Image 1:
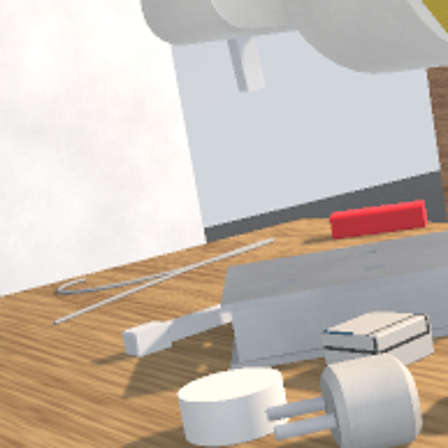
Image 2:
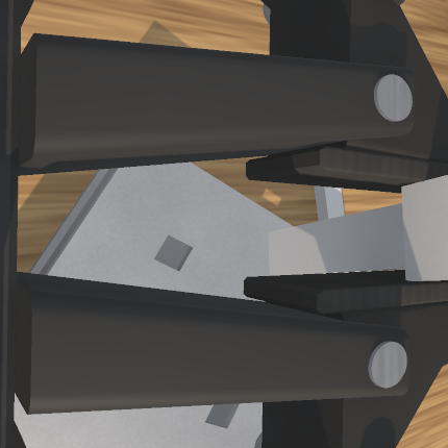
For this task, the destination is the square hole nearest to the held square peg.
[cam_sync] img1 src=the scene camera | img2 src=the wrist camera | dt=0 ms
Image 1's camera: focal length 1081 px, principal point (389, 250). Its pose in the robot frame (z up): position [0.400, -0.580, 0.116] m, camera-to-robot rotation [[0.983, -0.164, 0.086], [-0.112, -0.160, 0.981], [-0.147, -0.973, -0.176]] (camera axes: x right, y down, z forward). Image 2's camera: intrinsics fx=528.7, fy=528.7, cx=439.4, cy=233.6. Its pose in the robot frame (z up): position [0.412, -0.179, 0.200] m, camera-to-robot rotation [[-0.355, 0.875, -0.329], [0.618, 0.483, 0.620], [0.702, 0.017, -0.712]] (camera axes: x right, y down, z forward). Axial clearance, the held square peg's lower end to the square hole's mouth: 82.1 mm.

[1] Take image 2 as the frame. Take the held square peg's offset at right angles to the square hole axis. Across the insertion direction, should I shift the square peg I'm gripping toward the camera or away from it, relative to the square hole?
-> I should shift it away from the camera.
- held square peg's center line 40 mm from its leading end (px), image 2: (427, 235)
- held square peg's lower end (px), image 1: (252, 89)
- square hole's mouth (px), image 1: (285, 282)
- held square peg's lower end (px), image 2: (289, 253)

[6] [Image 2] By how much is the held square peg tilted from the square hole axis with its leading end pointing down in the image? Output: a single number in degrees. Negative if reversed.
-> 5
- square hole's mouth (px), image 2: (173, 253)
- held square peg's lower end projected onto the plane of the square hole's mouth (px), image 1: (285, 285)
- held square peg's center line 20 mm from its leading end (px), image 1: (240, 40)
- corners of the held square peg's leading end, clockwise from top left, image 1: (239, 92), (256, 87), (265, 87), (248, 92)

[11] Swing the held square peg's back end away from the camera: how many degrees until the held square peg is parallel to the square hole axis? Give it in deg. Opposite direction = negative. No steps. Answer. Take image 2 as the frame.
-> 4

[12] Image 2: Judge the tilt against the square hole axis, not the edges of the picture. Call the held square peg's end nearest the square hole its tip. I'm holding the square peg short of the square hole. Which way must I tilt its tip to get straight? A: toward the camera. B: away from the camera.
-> A
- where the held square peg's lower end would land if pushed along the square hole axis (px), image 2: (151, 241)

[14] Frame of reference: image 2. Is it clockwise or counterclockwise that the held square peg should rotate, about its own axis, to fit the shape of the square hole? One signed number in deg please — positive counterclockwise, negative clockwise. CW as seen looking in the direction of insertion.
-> -28

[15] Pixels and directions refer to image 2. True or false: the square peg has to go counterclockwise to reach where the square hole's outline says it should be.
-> False.
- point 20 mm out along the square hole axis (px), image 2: (198, 256)
